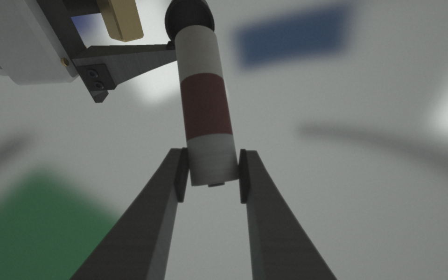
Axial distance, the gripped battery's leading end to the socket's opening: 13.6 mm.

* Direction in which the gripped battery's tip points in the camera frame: [-0.15, -0.97, 0.20]
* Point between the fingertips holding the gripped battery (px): (214, 157)
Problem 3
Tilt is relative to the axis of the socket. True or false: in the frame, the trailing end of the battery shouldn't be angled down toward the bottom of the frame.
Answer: True
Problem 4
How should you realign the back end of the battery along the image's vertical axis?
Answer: Tilt it up
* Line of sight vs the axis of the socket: 12°
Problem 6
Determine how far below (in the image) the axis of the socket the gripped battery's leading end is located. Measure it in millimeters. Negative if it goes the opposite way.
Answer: +4
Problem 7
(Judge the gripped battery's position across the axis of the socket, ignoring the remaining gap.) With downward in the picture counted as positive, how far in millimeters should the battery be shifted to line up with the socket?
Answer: -4 mm
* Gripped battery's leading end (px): (196, 41)
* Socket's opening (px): (190, 26)
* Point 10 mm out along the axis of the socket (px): (190, 31)
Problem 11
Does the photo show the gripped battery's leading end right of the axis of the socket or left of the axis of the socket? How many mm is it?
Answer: 3 mm right
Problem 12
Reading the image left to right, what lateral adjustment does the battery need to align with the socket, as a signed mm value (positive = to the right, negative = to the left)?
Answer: -3 mm
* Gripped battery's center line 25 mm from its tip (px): (202, 86)
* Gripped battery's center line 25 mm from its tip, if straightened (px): (197, 59)
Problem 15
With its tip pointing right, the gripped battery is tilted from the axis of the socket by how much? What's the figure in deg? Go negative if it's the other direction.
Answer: -3
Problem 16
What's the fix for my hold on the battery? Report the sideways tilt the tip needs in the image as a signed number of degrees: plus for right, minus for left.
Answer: 3°
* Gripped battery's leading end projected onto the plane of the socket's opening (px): (195, 34)
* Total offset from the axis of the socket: 4 mm
